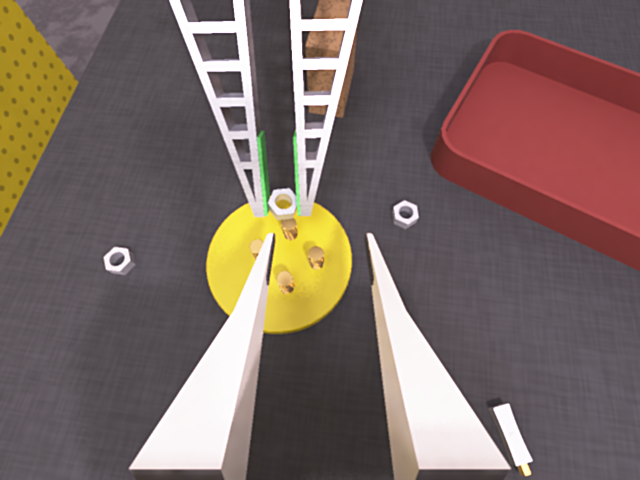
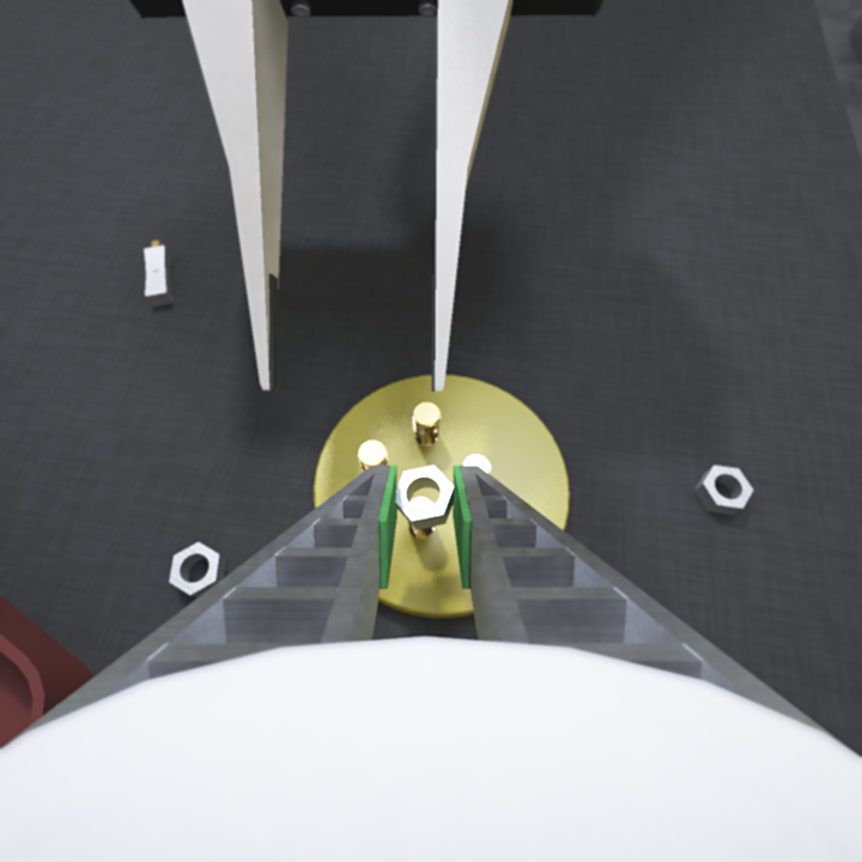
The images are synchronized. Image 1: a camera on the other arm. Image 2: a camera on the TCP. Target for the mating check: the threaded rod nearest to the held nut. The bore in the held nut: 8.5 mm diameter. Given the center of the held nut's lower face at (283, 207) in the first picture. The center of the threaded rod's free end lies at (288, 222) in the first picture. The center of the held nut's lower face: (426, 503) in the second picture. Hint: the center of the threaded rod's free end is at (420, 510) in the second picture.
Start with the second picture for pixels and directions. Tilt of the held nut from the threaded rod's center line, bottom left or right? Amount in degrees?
7.5° right
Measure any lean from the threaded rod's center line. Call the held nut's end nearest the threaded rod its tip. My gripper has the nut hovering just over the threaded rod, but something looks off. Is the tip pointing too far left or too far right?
Too far right.
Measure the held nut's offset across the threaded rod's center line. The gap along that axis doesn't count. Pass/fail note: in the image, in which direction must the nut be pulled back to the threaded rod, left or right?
Left
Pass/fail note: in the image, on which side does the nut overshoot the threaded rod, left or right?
Right
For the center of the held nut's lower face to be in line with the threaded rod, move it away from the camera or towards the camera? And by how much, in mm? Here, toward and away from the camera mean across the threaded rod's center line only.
2.4 mm away
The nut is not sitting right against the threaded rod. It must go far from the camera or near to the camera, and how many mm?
Far from the camera, by 2.4 mm.
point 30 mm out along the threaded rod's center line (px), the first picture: (282, 193)
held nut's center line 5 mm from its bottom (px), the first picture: (283, 203)
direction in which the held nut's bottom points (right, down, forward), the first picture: [-0.12, 0.33, 0.93]
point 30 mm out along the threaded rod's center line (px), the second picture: (420, 466)
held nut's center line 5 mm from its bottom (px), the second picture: (424, 495)
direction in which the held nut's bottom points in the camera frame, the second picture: [0.13, 0.50, 0.86]
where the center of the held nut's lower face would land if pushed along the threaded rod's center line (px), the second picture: (426, 518)
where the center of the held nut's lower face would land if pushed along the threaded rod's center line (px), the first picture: (285, 218)
